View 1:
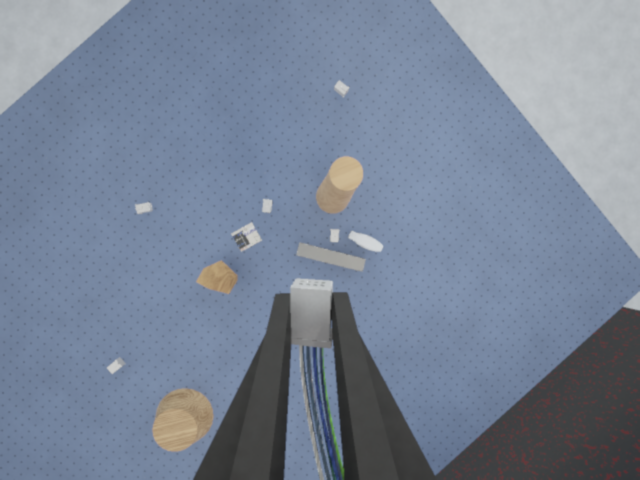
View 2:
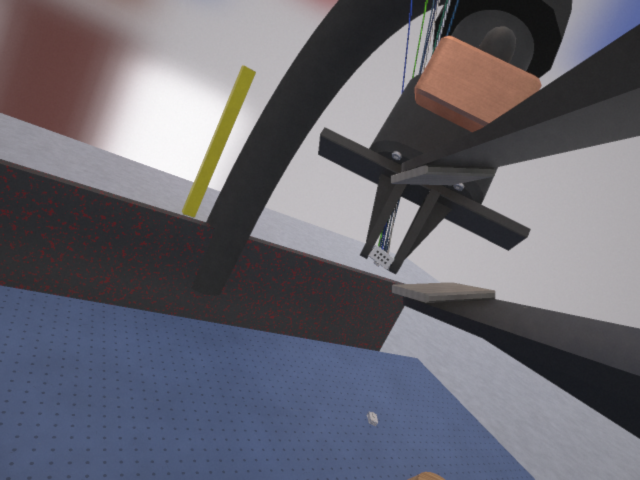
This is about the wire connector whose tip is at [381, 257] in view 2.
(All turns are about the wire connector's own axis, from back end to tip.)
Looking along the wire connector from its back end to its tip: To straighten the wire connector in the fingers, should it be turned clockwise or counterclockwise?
Clockwise

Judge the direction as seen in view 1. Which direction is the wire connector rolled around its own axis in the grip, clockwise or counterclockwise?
Clockwise
